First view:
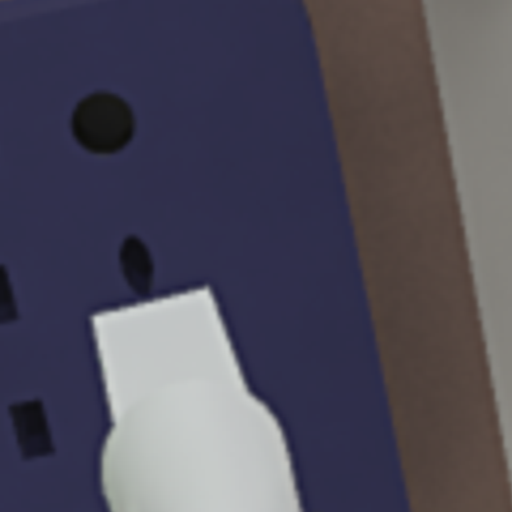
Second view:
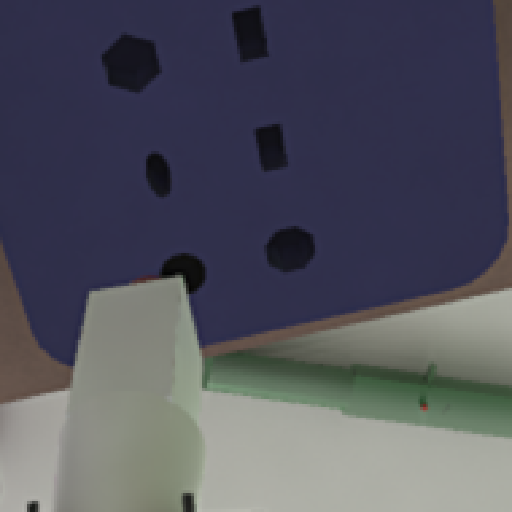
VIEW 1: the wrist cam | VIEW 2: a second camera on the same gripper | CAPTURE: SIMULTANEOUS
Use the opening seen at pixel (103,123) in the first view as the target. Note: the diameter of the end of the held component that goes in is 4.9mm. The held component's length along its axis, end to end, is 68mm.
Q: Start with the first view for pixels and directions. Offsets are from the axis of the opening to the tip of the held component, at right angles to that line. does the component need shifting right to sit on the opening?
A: no

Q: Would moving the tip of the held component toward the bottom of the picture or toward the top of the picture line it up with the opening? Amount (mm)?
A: 11.3 mm up

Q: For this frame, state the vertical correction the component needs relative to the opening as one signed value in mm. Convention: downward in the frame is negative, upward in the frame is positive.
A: +11.3 mm

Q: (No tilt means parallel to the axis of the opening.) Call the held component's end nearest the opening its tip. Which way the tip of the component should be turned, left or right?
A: It should be turned to the right.

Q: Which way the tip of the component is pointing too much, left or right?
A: It points too much to the left.
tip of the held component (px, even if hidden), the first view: [156, 333]
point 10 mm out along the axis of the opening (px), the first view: [97, 150]
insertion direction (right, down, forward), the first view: [0.00, -0.35, 0.94]
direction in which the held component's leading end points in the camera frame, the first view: [-0.12, -0.37, 0.92]
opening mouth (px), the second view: [183, 274]
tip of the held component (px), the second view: [150, 296]
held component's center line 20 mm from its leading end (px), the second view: [137, 406]
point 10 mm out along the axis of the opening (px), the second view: [189, 317]
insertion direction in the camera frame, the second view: [-0.07, -0.61, 0.79]
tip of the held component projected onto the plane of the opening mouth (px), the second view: [138, 188]
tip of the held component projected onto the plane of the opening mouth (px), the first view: [163, 248]
